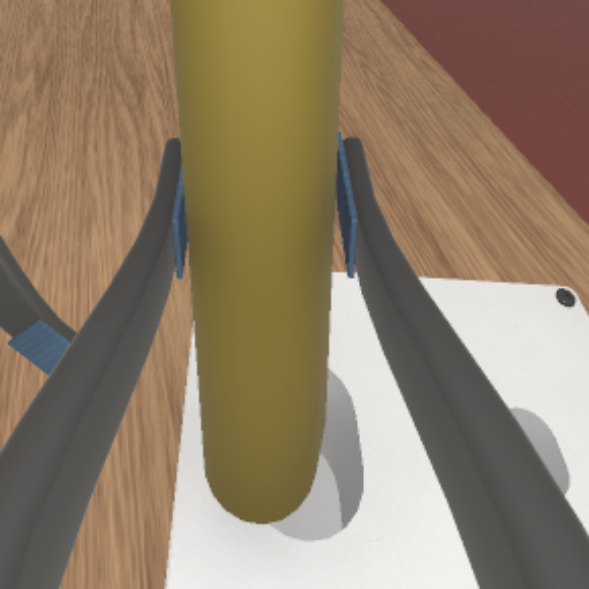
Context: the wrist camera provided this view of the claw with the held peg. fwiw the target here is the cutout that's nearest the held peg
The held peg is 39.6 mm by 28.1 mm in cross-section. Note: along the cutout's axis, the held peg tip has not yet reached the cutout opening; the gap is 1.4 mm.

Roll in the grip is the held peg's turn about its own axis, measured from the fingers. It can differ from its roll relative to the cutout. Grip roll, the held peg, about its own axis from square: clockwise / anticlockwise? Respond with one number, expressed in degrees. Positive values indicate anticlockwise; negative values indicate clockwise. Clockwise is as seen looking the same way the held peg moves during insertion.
-16.9
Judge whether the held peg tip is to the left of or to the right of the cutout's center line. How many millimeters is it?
9.0 mm left
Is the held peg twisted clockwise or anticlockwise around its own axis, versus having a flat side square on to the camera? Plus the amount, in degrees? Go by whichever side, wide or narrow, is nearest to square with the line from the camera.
16.9° clockwise
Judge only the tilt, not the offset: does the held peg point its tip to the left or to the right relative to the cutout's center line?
right
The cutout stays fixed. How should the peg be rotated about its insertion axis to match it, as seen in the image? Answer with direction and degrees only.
counterclockwise 16.9 degrees
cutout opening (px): (301, 437)
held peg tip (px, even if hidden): (266, 430)
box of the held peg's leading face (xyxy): [208, 358, 321, 520]
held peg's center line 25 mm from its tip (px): (266, 365)
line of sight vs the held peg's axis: 29.6°
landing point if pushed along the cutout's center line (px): (266, 433)
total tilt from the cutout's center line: 5.1°
